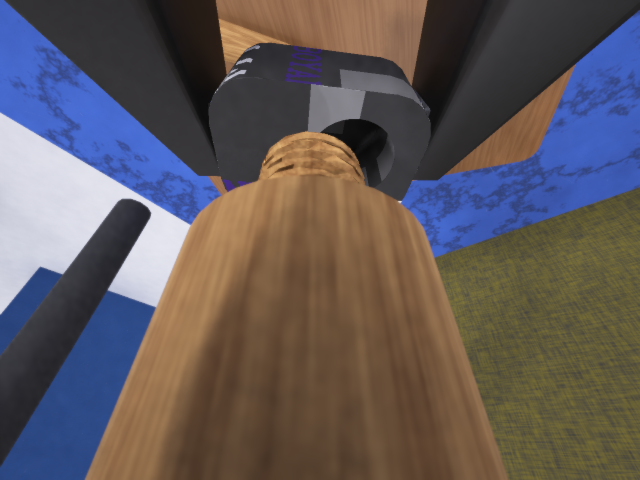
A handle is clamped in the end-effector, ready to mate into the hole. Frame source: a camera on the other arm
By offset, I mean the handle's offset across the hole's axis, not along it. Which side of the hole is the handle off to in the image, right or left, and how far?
Left, 6.9 mm
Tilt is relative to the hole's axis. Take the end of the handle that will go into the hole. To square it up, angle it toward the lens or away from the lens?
Toward the lens
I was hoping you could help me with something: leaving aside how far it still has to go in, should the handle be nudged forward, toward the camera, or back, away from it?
back
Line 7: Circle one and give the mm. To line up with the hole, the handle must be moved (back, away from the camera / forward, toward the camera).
Back, away from the camera, 4.4 mm
